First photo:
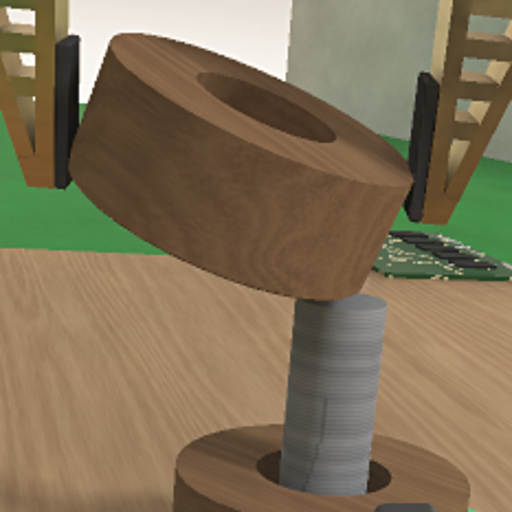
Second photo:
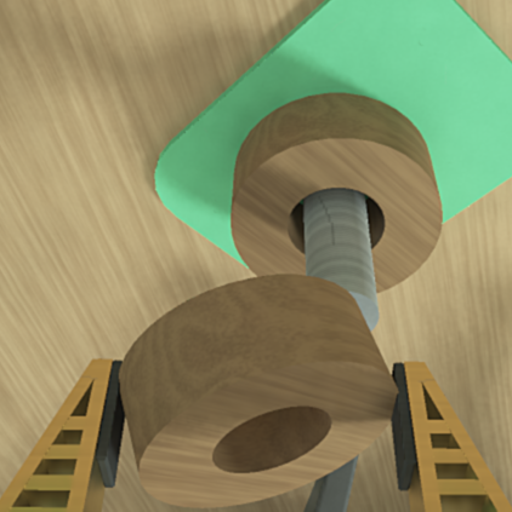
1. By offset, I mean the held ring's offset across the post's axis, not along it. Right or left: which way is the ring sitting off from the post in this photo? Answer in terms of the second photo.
left

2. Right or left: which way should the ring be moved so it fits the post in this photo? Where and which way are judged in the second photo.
right

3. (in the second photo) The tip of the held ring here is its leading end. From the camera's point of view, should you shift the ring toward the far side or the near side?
The far side

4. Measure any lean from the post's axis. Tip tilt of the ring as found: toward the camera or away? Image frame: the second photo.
As found, the tip is tilted 10° toward the camera.

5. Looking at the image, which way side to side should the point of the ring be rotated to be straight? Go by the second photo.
Right

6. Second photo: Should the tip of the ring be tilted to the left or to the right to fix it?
The tip should be tilted to the right.

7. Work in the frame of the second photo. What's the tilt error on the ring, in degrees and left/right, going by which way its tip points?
18° left
